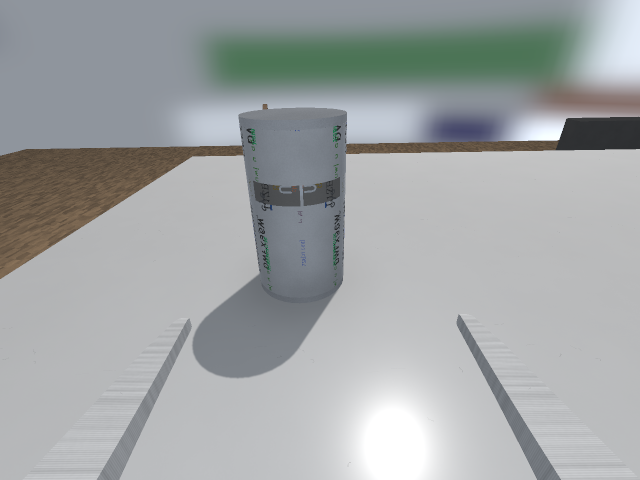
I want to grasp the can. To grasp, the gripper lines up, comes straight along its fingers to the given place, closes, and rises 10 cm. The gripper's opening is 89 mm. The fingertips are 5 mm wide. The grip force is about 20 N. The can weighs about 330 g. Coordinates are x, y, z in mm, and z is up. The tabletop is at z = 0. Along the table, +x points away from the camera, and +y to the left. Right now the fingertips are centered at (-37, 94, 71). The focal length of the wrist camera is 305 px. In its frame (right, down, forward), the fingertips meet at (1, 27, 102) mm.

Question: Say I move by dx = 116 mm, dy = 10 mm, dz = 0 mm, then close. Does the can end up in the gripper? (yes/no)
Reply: yes

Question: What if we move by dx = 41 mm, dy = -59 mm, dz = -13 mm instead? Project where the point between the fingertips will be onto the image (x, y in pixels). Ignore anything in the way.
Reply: (449, 277)

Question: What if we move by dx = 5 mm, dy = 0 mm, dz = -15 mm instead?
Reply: (325, 340)

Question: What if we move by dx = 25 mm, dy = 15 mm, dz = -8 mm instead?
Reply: (288, 292)

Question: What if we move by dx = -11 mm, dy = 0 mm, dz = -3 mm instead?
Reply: (324, 354)

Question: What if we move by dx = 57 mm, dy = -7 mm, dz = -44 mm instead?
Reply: (335, 306)

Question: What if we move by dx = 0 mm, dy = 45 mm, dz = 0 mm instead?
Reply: (188, 322)

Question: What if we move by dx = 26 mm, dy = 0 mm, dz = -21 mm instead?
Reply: (323, 313)

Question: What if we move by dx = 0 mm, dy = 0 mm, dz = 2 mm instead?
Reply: (323, 316)
